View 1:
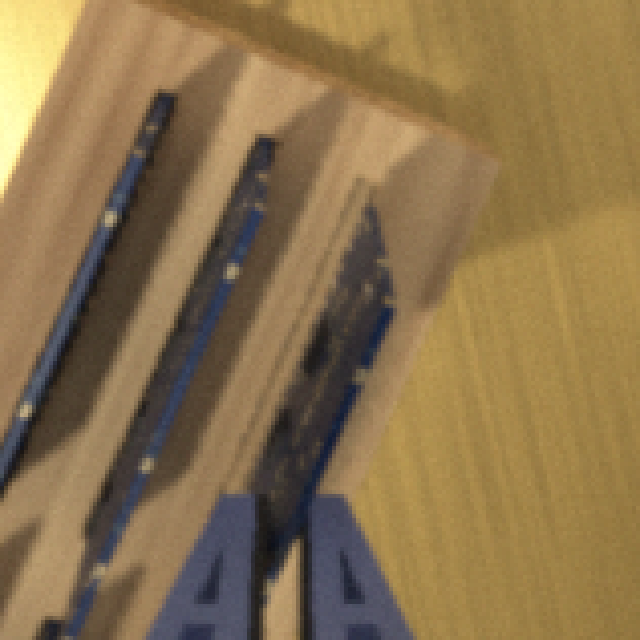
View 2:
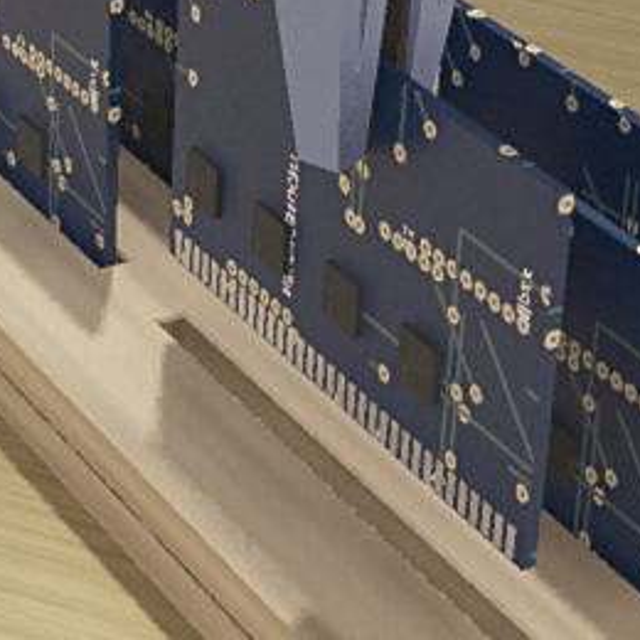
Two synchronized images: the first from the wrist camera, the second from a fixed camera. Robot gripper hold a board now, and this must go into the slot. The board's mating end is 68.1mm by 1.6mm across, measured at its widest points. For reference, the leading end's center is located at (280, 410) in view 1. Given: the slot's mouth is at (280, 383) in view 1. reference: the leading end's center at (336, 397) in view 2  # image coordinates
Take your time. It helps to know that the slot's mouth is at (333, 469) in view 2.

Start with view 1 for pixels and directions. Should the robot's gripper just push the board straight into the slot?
Yes. It's lined up and straight, so push it straight in.
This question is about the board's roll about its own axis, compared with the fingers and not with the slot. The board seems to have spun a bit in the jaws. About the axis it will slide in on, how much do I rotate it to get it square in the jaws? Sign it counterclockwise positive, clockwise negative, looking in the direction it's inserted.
24°
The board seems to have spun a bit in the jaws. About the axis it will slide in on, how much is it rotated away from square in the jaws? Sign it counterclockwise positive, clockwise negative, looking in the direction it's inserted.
-24°
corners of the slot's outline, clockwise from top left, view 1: (358, 177), (378, 186), (201, 589), (181, 580)
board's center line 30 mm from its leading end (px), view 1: (277, 521)
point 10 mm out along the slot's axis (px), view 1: (279, 413)
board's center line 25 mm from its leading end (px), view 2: (350, 181)
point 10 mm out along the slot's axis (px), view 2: (338, 386)
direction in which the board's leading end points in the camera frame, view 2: [-0.06, 0.91, 0.41]
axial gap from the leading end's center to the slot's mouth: 8.8 mm
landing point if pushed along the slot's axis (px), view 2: (331, 469)
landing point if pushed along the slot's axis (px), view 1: (281, 384)
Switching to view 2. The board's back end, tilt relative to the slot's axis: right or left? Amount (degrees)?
0 degrees
